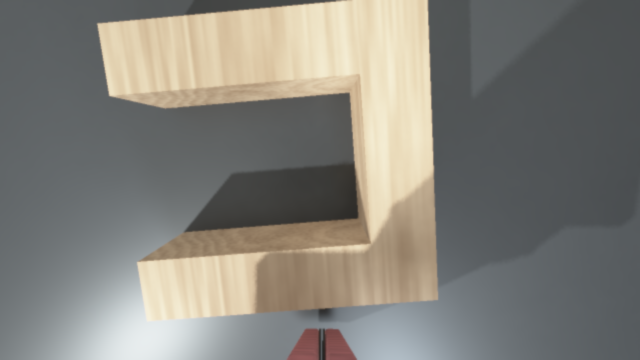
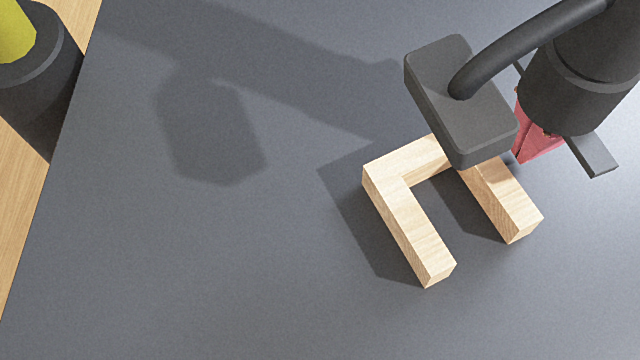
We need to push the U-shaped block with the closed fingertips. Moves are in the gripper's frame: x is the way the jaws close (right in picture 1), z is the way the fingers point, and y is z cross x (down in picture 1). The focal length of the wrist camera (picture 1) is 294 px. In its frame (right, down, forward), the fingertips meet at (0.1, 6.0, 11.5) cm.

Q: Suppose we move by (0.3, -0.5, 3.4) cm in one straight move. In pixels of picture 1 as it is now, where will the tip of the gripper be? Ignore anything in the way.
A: (327, 278)

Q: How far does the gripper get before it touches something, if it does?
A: About 0.7 cm
